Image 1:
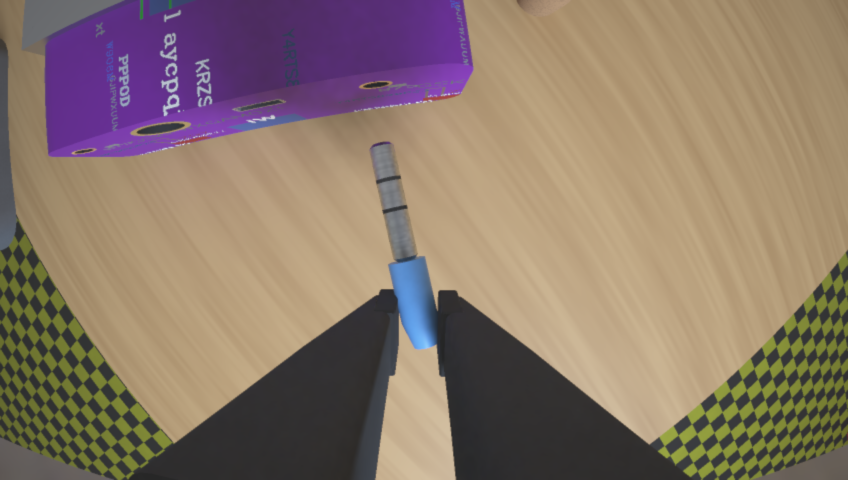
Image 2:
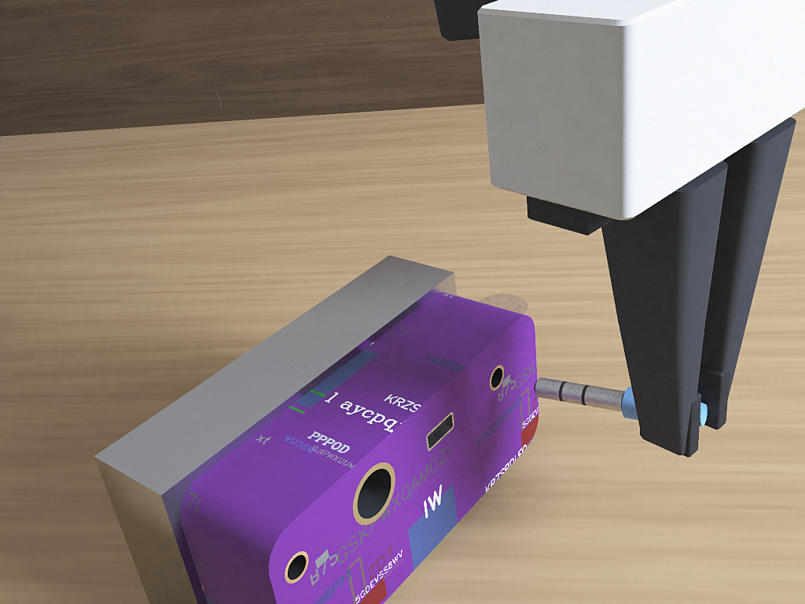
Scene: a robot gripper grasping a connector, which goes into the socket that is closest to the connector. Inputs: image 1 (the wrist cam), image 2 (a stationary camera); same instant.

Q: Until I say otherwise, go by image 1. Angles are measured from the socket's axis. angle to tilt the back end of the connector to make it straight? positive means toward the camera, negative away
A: -6.4°
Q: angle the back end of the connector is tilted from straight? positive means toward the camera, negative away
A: +6.4°
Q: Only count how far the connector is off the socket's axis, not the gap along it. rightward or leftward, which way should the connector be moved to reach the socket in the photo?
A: rightward
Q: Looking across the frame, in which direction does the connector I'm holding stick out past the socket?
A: To the left.
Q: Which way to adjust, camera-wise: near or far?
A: Far.
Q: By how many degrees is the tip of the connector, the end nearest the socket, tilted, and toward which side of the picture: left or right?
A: 4.9° to the left
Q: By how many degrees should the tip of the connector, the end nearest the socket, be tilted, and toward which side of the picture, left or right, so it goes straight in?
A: 4.9° to the right
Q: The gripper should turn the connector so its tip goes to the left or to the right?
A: So the tip goes to the right.
